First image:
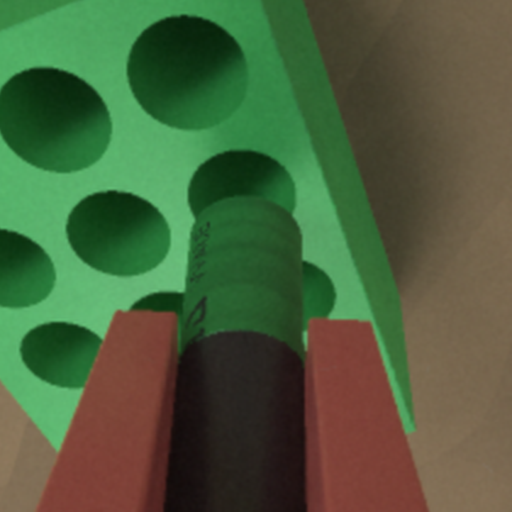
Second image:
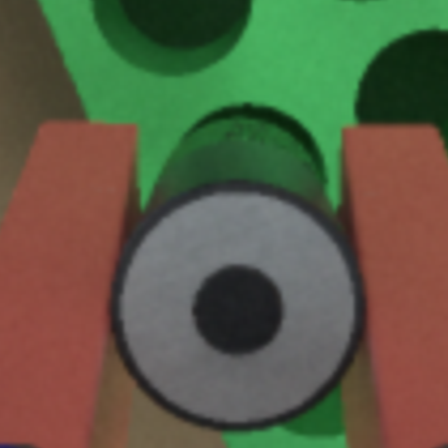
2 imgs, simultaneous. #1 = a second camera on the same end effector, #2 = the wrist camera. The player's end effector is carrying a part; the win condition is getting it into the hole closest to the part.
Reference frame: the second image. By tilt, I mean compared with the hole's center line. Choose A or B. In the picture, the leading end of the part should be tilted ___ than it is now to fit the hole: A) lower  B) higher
B
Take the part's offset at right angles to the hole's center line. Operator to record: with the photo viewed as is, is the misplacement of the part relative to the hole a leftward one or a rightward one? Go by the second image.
Leftward
